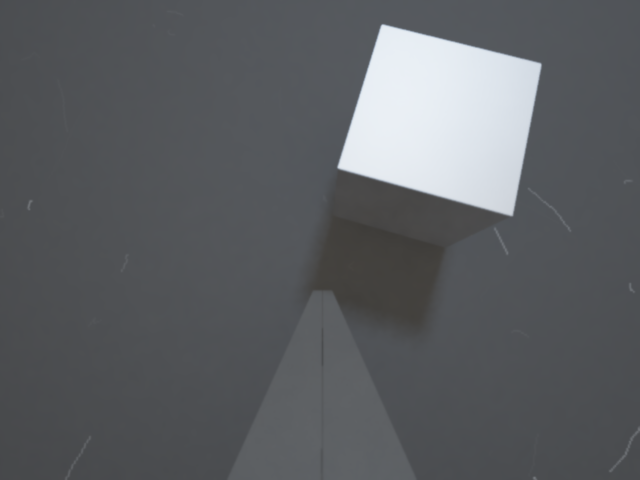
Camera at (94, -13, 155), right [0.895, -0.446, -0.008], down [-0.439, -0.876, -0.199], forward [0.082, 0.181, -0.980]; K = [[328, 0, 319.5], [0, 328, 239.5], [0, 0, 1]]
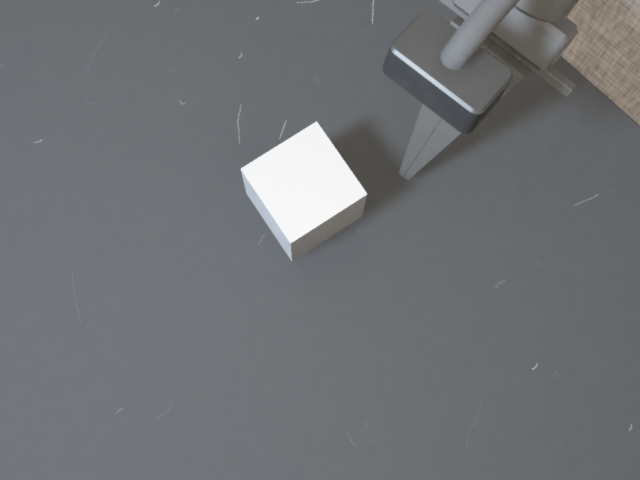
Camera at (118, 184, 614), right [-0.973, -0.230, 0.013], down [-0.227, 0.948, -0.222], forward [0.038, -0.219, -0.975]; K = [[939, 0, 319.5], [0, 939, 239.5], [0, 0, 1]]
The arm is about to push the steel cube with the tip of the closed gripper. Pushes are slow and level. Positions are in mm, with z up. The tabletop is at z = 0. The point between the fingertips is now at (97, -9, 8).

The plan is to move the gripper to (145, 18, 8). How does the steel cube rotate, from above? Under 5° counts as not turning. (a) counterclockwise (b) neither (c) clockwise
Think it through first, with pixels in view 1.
The push goes from (322, 294) to (390, 197).
In view 1, it goes mostly up.
The center of mass is at (418, 153). Projected to the push's height, it's at (406, 172).
The push's line passes through the center of mass.
Pushing up, through the center of mass, slides it with almost no turn.
Answer: b
